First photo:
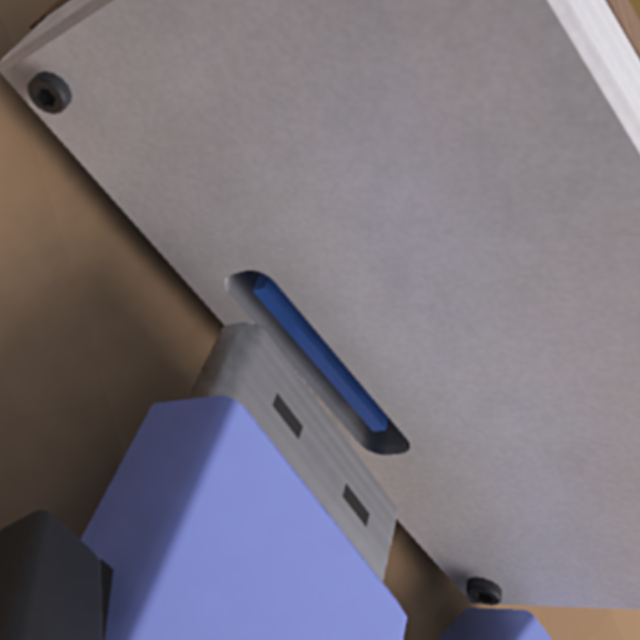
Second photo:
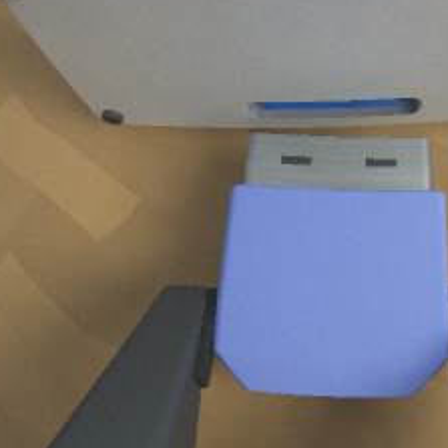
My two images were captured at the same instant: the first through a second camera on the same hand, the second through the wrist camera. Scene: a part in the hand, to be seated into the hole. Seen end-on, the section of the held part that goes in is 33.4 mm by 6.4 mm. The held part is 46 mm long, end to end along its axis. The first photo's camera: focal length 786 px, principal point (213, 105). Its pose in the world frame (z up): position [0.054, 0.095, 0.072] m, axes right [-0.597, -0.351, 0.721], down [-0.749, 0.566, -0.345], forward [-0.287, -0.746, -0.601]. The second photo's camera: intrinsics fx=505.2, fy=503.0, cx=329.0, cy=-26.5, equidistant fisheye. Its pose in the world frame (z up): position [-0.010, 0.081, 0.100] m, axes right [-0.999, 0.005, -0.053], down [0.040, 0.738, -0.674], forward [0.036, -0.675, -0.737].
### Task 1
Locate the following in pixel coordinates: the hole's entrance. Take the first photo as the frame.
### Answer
(319, 368)
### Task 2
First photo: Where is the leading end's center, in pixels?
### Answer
(312, 423)
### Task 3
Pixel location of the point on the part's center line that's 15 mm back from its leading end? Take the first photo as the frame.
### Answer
(270, 546)
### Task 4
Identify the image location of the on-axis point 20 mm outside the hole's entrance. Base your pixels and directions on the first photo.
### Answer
(271, 524)
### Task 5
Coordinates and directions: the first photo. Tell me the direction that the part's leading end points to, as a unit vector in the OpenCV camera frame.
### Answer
[0.38, -0.53, 0.76]
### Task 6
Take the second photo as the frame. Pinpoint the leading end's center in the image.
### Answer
(339, 142)
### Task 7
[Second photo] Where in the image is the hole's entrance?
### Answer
(332, 109)
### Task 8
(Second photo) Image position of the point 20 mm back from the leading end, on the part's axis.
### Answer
(335, 247)
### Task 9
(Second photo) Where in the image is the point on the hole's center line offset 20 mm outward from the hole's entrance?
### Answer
(333, 209)
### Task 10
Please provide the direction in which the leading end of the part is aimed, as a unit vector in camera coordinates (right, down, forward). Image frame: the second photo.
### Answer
[0.04, -0.74, 0.67]
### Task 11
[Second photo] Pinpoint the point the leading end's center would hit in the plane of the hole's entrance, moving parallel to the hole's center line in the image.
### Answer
(338, 109)
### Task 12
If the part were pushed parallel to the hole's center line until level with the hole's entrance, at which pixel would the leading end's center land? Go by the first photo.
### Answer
(326, 374)
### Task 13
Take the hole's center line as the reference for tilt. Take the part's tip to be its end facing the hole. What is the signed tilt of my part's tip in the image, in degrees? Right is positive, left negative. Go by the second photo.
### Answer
3°
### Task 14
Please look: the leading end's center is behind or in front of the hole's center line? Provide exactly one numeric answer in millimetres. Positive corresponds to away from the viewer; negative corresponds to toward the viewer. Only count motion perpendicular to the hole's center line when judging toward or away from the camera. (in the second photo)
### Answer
-0.2
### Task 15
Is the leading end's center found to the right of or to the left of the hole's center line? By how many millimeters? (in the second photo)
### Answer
1.2 mm right
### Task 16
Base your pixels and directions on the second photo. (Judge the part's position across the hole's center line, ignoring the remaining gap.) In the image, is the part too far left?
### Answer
No
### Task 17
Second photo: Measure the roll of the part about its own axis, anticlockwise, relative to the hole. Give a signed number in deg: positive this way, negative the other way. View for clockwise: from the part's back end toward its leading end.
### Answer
-3
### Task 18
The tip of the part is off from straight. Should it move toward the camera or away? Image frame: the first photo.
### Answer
toward
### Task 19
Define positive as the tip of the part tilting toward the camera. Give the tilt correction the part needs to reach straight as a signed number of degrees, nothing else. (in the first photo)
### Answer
2
